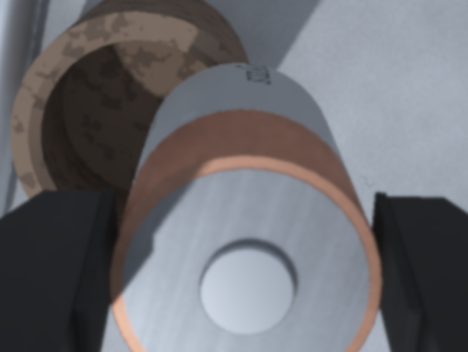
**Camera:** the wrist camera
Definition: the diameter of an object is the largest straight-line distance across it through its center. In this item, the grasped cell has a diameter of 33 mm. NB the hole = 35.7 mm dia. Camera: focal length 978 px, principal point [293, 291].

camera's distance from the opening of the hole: 17.8 cm
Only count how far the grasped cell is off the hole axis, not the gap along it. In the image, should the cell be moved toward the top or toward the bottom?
Top
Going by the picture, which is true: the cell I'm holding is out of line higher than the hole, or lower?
lower
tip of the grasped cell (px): [240, 156]
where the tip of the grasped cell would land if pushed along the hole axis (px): [239, 153]
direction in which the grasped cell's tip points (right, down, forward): [-0.06, -0.39, 0.92]
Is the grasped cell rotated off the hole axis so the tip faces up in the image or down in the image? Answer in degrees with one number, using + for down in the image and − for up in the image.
-2
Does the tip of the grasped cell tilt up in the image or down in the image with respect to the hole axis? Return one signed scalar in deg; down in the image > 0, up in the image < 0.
-2
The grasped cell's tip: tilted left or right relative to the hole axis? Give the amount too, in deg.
right, 1°
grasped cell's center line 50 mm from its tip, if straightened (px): [255, 244]
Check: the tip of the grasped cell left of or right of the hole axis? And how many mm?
right, 17.5 mm
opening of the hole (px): [141, 144]
